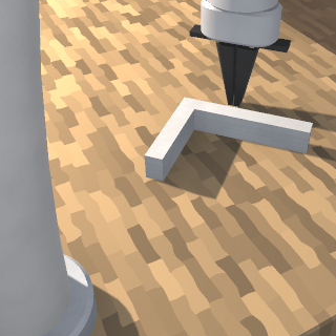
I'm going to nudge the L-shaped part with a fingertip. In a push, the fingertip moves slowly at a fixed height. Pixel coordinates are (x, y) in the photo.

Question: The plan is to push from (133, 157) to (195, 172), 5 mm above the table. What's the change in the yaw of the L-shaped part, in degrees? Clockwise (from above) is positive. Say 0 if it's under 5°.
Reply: -28
